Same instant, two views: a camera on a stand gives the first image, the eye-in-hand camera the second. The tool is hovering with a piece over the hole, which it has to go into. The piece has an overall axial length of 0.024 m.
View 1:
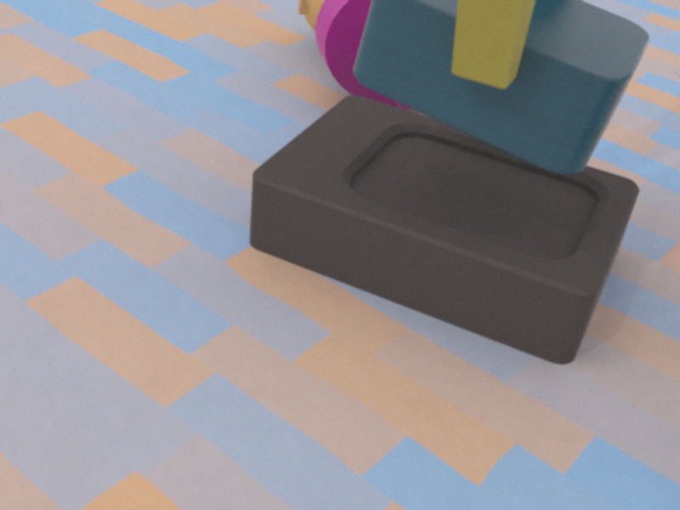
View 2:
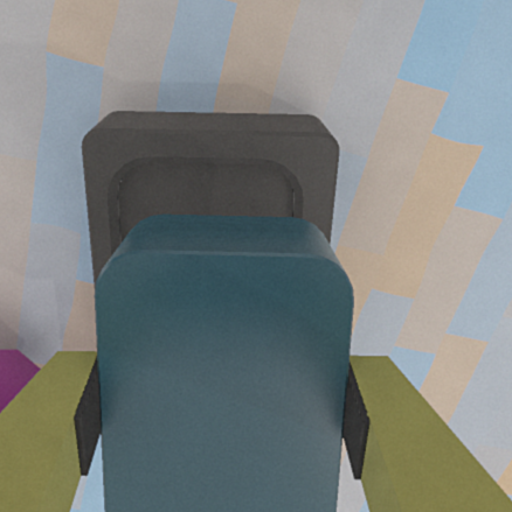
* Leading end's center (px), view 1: [483, 97]
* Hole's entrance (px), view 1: [477, 183]
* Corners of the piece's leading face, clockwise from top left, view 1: [343, 77], [409, 29], [610, 116], [574, 182]
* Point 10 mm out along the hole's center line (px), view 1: [484, 150]
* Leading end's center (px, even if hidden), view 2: [225, 347]
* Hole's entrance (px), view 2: [205, 277]
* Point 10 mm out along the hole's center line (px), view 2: [203, 298]
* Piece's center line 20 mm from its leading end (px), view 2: [222, 402]
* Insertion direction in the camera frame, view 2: [0.00, -0.38, 0.93]
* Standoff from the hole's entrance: 26.4 mm
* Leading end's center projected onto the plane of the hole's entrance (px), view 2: [225, 285]
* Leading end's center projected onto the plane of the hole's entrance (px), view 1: [463, 190]
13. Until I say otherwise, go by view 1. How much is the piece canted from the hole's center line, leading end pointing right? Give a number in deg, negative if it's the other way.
-8
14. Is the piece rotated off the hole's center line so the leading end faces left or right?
Left
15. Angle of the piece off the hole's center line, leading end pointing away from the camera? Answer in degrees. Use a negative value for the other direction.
1
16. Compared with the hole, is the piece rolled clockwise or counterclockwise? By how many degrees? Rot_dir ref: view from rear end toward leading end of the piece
0°
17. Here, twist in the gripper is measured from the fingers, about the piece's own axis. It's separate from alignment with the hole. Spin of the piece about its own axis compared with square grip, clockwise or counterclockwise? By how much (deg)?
0°
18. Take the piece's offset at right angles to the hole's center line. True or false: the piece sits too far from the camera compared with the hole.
False
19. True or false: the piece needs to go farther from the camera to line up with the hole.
True
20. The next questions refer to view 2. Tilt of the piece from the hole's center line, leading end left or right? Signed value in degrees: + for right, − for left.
1
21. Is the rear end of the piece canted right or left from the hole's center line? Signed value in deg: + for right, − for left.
-1
